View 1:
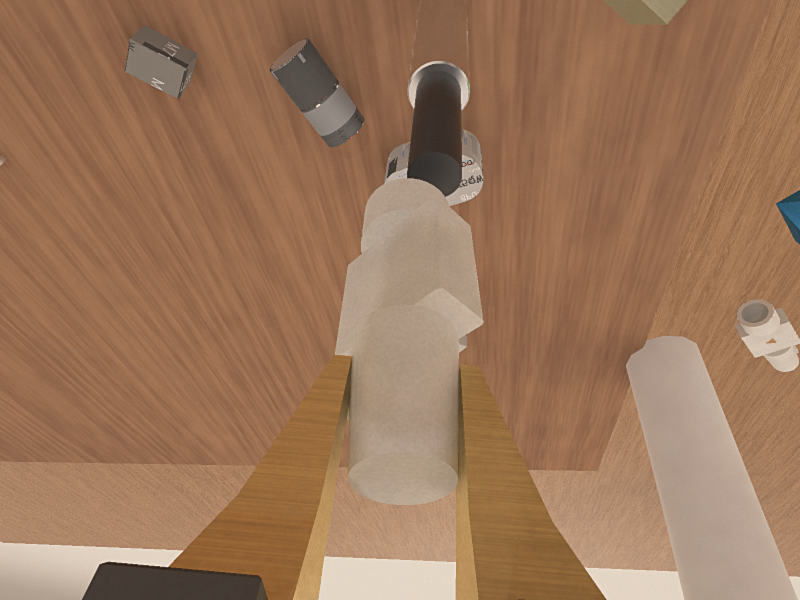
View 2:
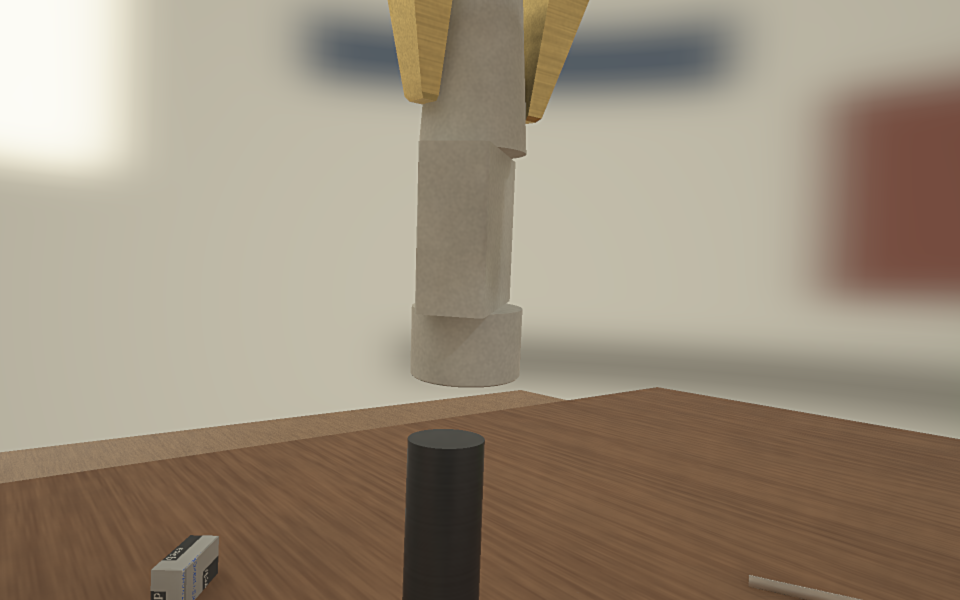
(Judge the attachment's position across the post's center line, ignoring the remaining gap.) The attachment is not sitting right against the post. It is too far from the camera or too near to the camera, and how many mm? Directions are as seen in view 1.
Too far from the camera, by 5.0 mm.
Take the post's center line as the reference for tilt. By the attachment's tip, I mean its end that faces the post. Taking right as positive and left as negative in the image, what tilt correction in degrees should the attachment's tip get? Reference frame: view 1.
3°
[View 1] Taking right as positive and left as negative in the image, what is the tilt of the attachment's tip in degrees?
-3°
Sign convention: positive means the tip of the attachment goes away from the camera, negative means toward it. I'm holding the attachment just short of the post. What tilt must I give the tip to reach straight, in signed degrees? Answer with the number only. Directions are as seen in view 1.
-5
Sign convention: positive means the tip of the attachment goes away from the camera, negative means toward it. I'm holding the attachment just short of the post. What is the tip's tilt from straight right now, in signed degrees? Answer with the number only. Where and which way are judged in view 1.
5
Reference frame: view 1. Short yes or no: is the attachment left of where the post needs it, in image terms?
Yes
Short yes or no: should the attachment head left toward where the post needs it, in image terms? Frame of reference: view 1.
No
